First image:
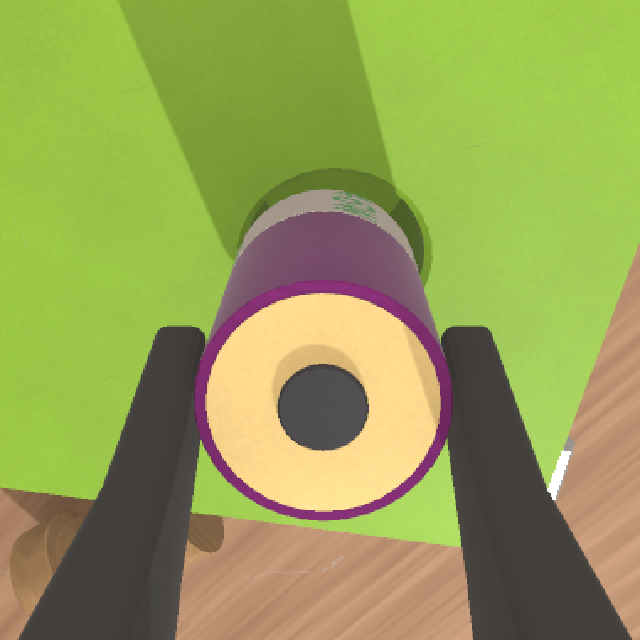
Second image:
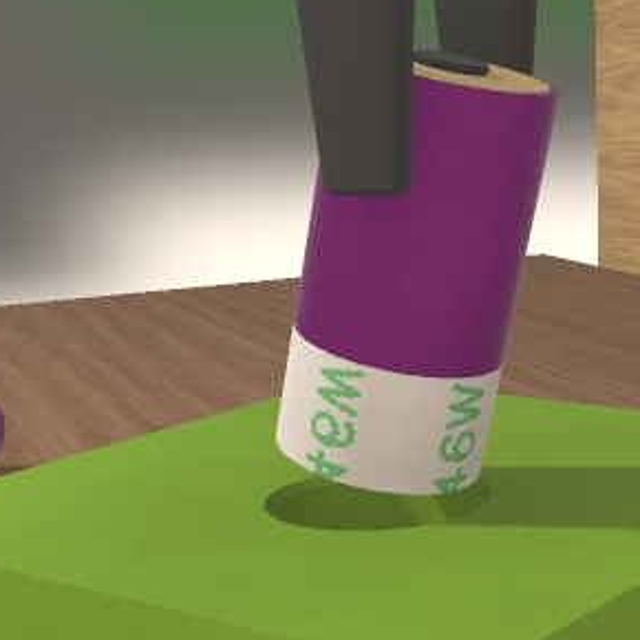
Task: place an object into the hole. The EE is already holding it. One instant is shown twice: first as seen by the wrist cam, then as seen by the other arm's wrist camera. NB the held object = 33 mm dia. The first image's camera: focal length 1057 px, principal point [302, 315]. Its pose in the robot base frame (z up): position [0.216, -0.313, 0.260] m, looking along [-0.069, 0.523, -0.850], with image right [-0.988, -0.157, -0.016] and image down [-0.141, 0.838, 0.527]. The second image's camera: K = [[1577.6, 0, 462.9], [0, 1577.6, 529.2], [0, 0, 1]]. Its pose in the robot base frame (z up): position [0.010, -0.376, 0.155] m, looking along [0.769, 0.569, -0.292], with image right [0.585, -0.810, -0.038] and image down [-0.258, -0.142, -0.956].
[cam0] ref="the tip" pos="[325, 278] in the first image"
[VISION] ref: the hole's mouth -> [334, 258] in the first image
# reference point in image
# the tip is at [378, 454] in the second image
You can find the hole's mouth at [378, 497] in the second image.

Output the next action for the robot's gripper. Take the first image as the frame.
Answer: Swing the object's back end 15 degrees away from the viewer, pivoting on its tip. Shift the object 2 mm to the right and 1 mm toward the viewer. Then slide it straight in.
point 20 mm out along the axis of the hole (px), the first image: [335, 314]
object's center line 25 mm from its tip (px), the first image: [324, 320]
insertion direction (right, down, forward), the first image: [0.02, -0.53, 0.85]
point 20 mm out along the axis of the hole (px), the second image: [371, 374]
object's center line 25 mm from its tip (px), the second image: [405, 304]
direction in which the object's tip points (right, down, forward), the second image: [-0.19, 0.90, 0.39]
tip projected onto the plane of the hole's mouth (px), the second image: [380, 494]
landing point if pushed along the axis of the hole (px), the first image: [325, 261]
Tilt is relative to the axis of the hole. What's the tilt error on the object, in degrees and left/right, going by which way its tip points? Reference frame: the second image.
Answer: 13° left
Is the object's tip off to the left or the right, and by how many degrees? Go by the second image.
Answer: The left, 13°
